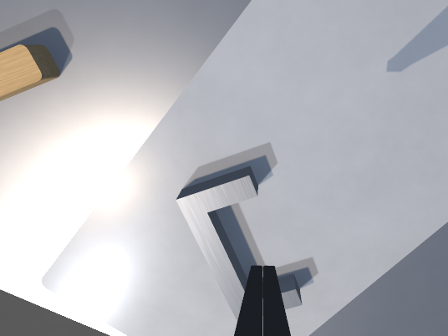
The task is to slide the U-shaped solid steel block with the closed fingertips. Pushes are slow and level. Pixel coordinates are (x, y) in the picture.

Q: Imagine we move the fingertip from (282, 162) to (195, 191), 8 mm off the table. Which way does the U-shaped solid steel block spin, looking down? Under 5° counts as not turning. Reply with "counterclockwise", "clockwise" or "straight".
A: counterclockwise
